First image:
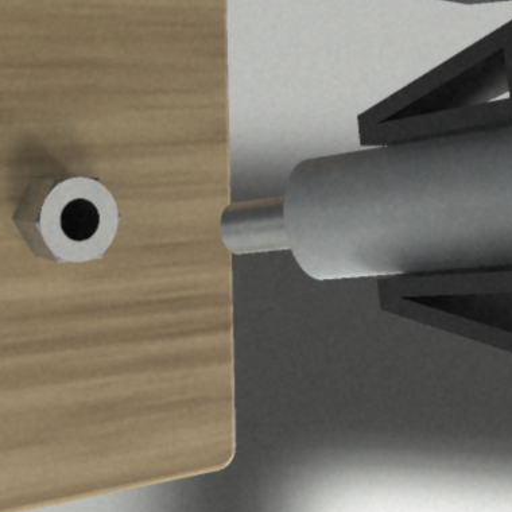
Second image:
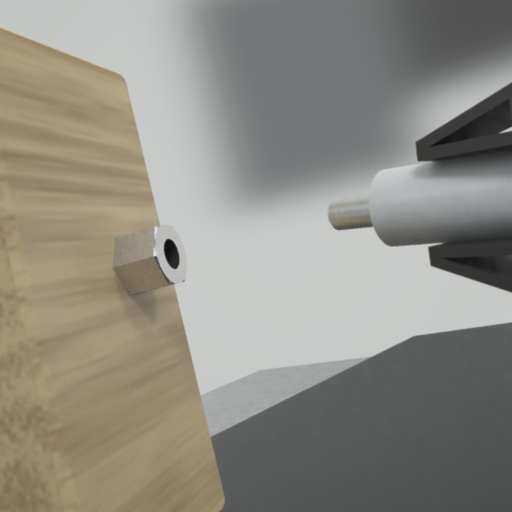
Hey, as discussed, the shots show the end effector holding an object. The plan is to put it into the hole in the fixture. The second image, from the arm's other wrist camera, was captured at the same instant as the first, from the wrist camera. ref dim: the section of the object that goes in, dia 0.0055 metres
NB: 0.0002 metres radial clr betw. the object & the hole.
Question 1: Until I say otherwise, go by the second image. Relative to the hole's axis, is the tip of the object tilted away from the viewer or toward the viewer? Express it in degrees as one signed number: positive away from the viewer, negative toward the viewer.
23
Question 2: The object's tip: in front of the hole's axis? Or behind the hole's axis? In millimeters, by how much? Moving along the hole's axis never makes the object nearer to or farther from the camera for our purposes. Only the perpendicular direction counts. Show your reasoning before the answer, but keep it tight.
The second image: tip at (333, 214), hole at (171, 253)
The first image: tip at (229, 229), hole at (79, 219)
Let g be the gap along the axis, d the offset away from the second image's camera, and s the offset downward in the second image
s ≈ 0.9 mm
In the second image it looks 27.8 mm out along the axis: 0.89 g + 0.45 d = 27.8
In the first image it looks 16.1 mm out along the axis: 0.41 g - 0.87 d - 0.26 s = 16.1
Solving: g = 32.9 mm, d = -3.3 mm
Answer: In front, 3.3 mm
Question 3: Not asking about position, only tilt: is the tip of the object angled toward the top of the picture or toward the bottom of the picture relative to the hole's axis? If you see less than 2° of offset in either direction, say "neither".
Up
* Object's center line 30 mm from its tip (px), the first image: (500, 196)
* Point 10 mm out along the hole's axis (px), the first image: (111, 225)
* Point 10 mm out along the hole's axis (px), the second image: (219, 240)
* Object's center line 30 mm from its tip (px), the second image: (507, 193)
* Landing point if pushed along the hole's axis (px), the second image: (165, 260)
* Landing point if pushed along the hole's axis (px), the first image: (100, 210)
